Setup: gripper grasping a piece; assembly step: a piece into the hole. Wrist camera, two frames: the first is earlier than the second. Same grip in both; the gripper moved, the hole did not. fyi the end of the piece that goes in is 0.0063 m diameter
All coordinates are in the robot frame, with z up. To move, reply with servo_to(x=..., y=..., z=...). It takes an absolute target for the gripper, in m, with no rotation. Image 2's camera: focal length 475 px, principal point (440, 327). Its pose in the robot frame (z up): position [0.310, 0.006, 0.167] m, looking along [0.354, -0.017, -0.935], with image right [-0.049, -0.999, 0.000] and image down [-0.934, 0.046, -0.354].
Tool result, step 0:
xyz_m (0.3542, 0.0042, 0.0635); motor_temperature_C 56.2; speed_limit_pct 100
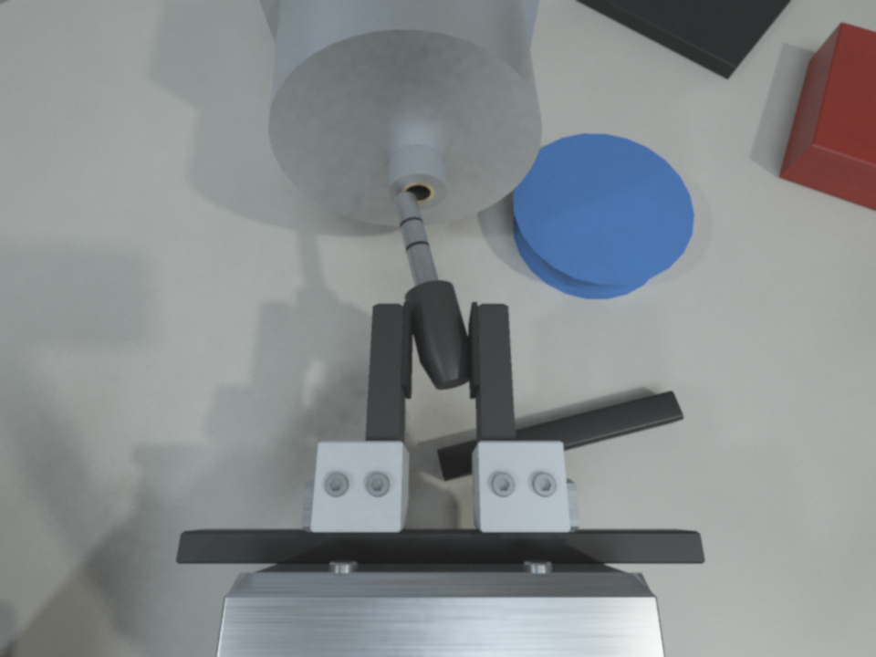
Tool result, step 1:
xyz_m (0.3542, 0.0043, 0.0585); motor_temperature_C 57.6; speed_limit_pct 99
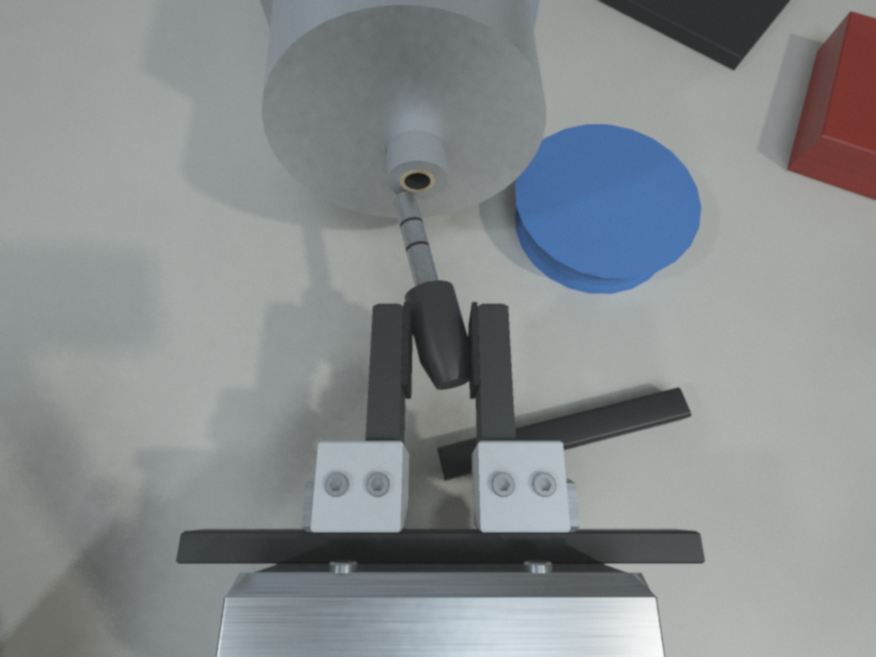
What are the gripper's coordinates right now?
(0.3542, 0.0043, 0.0585)

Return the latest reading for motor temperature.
57.6 C
